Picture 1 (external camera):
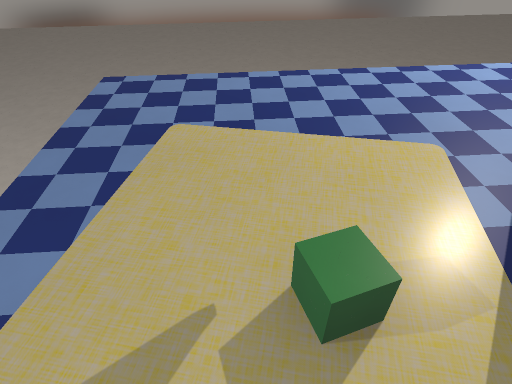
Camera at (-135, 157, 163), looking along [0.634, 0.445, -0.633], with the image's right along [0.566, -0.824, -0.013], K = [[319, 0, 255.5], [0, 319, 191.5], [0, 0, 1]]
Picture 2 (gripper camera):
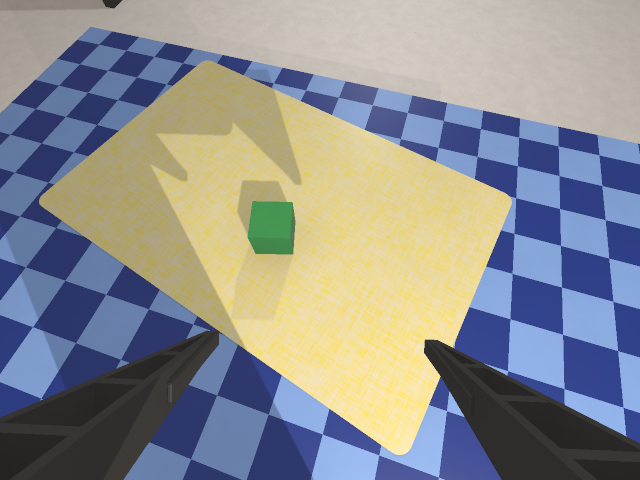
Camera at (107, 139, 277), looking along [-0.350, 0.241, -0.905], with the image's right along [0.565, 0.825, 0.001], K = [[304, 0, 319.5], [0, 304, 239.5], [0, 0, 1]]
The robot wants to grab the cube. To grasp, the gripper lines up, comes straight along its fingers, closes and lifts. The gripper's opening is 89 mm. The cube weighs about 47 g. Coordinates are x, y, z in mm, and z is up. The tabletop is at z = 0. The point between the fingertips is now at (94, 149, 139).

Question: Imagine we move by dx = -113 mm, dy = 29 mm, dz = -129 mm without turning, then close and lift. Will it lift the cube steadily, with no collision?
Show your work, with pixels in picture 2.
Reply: Open fingertips: (233, 238) and (325, 241)
Their height above the table: 9 mm
Way in: clear.
The fingers overlap it by 28 mm from their tips.
Width at the pads: 37 mm
Once gripped, the pads press on it head-on.
Weight: about 47 g
Center of mass: (273, 228)
The pads can hold that.
Answer: Yes

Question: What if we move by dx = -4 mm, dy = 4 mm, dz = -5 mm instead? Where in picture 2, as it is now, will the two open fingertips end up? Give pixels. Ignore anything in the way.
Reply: (226, 326) and (421, 334)

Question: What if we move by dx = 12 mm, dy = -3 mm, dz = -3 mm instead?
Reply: (227, 365) and (436, 374)

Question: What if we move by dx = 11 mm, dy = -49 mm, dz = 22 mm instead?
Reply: (77, 447) and (354, 460)

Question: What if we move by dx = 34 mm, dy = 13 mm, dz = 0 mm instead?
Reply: (285, 389) and (505, 398)

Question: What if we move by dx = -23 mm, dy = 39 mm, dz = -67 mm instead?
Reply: (284, 288) and (413, 293)

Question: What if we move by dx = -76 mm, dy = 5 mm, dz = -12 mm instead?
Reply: (173, 220) and (330, 225)

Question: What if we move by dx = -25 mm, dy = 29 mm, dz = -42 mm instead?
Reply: (264, 283) and (409, 289)
